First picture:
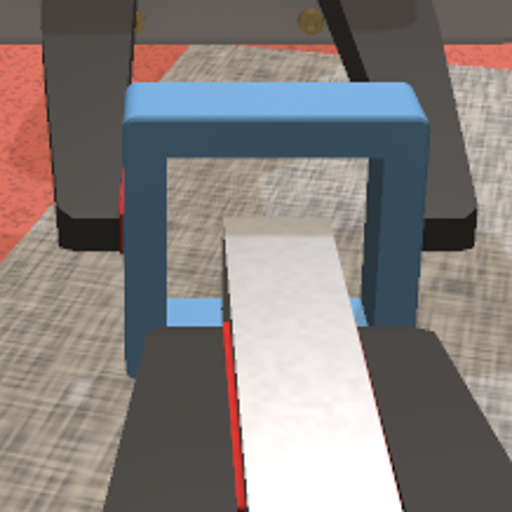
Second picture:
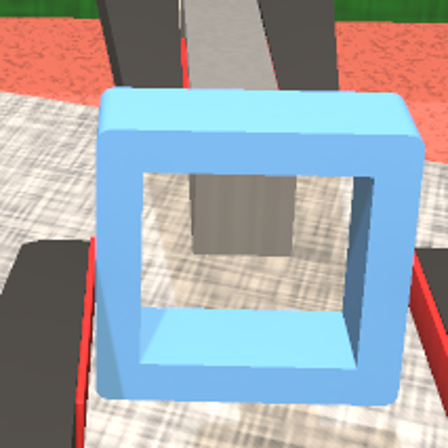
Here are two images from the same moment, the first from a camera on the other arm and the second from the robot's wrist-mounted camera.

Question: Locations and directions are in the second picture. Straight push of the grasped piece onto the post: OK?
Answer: Yes. It's lined up and straight, so guide it straight on.
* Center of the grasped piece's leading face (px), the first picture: (272, 254)
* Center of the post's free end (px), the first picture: (274, 263)
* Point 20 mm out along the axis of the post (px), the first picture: (260, 174)
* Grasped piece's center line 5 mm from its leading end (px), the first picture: (269, 230)
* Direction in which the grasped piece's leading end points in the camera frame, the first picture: [0.00, 0.34, -0.94]
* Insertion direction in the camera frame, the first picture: [0.00, 0.34, -0.94]
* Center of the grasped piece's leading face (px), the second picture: (245, 221)
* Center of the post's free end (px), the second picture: (244, 212)
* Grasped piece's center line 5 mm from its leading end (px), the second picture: (249, 249)
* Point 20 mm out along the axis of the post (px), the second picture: (261, 333)
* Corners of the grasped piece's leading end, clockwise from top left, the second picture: (100, 85), (406, 91), (380, 347), (99, 340)
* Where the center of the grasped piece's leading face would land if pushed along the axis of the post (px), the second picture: (244, 212)
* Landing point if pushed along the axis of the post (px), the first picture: (274, 263)
